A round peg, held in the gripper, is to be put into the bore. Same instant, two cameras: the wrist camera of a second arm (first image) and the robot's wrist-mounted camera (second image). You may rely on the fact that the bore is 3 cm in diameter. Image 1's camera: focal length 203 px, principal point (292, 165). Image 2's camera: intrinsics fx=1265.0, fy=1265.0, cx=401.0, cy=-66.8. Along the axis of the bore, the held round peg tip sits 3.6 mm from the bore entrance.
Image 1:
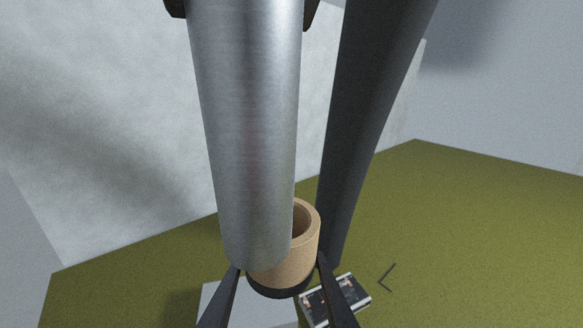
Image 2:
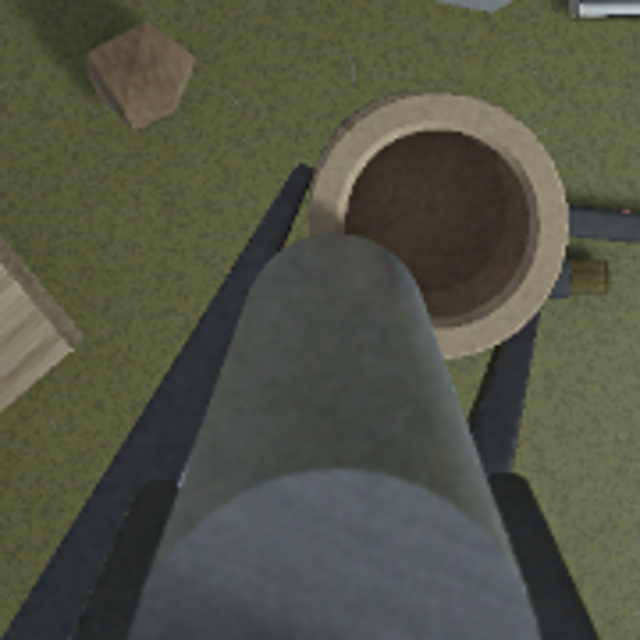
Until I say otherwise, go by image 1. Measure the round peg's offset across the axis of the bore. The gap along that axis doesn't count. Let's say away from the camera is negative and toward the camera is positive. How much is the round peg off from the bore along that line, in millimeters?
+19.7 mm
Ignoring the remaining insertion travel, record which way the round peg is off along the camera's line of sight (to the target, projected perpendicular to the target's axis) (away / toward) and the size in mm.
Toward, 19.7 mm
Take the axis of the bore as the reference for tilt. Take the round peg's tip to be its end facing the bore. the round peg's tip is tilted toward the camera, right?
no
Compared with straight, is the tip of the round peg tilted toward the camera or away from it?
The tip is tilted 2° away from the camera.
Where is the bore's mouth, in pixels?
(280, 217)
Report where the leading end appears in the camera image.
(258, 241)
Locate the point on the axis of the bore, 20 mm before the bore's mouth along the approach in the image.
(281, 185)
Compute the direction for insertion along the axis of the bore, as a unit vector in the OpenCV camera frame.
[-0.04, 0.90, 0.43]
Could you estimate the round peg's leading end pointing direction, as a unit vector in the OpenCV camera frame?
[-0.04, 0.89, 0.46]
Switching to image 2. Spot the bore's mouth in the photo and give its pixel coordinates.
(438, 224)
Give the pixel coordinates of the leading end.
(334, 326)
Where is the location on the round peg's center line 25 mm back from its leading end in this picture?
(334, 366)
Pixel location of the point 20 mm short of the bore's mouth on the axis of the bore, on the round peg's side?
(451, 239)
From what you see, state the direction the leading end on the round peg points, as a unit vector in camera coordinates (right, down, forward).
[-0.05, 0.09, 0.99]
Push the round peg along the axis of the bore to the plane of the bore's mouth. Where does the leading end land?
(334, 322)
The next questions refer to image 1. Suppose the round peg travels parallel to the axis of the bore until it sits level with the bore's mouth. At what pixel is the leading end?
(258, 247)
